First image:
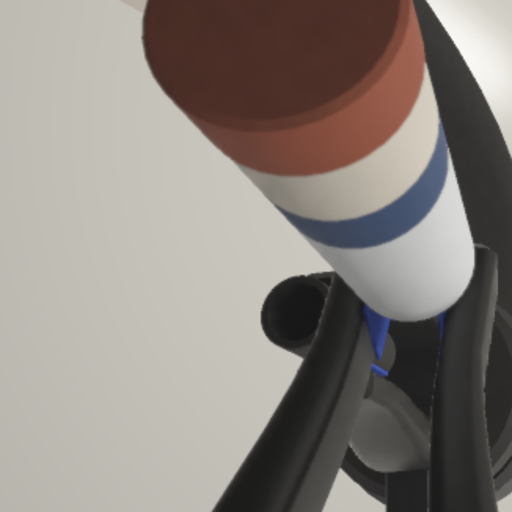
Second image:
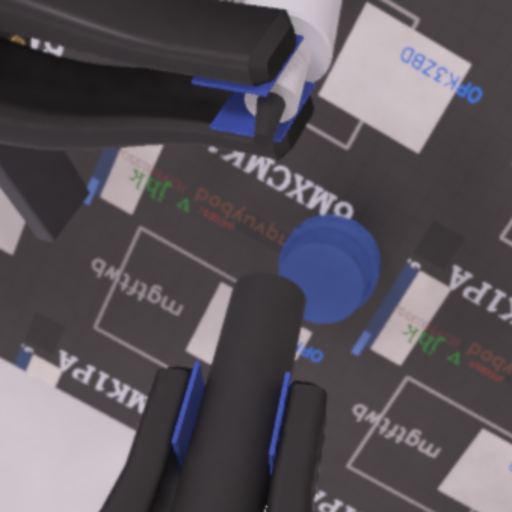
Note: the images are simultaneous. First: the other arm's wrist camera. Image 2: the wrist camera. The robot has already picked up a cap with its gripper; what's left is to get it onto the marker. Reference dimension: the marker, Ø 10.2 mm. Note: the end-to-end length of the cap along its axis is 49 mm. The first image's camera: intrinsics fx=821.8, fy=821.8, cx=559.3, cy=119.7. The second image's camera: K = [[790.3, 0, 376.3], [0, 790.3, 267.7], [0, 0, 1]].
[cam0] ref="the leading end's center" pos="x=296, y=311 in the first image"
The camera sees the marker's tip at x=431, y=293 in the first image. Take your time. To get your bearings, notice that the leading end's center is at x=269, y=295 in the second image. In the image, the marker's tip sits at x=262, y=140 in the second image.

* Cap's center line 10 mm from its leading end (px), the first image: x=314, y=321
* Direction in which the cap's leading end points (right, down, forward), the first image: [-0.05, -0.42, -0.91]
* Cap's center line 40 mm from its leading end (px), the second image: x=220, y=501
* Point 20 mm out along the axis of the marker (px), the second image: x=241, y=234
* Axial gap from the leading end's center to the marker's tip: 13 mm
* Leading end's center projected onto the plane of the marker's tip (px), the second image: x=280, y=239
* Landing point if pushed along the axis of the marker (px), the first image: x=276, y=296
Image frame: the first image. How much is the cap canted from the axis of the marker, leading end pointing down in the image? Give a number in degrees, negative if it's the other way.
-1
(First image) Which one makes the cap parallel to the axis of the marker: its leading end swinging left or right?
Right
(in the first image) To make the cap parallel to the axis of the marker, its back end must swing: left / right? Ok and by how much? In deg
Left, 4 degrees
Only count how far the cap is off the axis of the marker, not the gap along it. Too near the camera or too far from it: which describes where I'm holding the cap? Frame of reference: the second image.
Too far from it.
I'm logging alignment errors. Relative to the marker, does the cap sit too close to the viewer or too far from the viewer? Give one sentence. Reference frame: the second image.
It sits too far from the viewer.
